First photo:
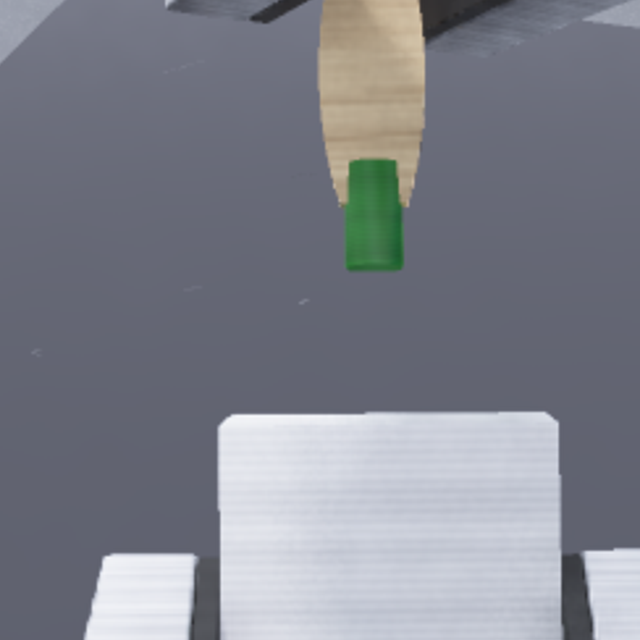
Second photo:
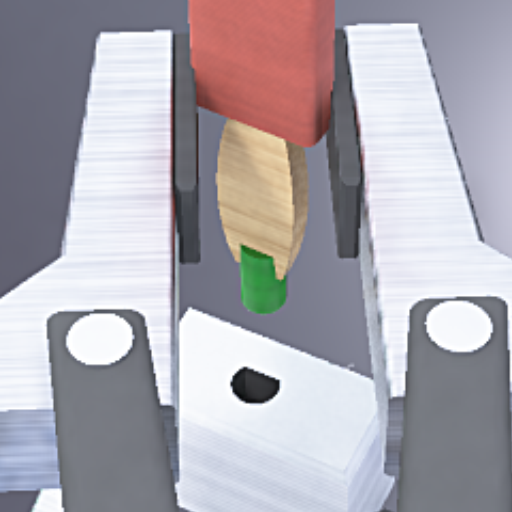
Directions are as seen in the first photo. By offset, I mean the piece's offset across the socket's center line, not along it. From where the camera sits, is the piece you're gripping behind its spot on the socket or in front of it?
Behind
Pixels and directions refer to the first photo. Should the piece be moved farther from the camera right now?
No
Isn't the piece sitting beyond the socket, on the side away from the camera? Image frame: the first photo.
Yes
